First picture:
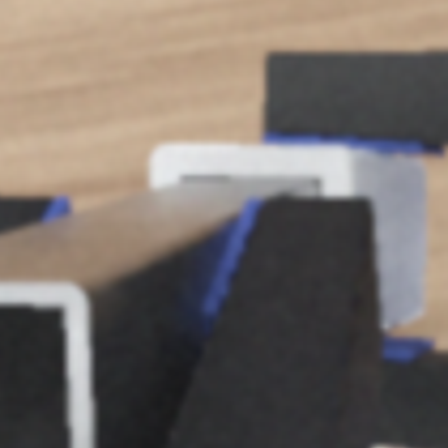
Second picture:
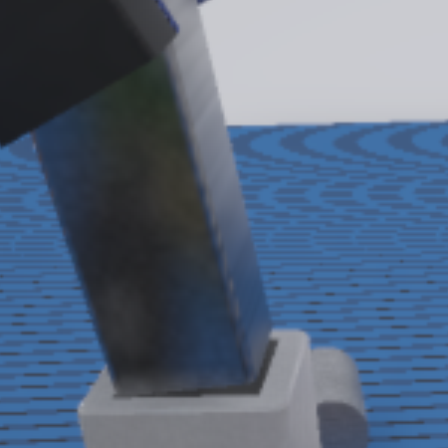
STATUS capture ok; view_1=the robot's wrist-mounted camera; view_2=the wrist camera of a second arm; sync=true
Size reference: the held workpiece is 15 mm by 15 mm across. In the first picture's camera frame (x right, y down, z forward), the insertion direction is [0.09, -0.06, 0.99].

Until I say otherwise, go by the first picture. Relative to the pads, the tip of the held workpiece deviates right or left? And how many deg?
0 degrees
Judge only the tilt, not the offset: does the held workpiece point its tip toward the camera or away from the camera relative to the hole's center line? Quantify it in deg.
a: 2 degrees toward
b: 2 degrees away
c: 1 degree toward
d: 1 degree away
b
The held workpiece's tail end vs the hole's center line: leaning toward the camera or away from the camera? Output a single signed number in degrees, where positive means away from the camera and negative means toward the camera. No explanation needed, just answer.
-2
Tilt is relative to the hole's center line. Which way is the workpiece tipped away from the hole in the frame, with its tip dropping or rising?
rising
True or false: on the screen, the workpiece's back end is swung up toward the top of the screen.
False
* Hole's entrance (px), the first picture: [250, 248]
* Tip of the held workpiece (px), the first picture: [248, 249]
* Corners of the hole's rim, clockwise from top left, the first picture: [179, 175], [321, 176], [322, 322], [180, 320]
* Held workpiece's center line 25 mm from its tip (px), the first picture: [190, 282]
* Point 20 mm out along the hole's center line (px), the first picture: [194, 255]
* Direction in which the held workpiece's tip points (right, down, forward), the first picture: [0.04, -0.15, 0.99]
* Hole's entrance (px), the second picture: [200, 367]
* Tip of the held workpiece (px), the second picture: [197, 358]
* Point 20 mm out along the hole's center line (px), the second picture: [169, 184]
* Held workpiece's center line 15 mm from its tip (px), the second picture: [161, 226]
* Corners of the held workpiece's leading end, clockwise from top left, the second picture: [144, 336], [274, 323], [255, 383], [113, 397]
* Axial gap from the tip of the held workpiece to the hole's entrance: 1.1 mm
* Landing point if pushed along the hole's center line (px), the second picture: [199, 367]
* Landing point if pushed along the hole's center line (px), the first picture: [251, 249]
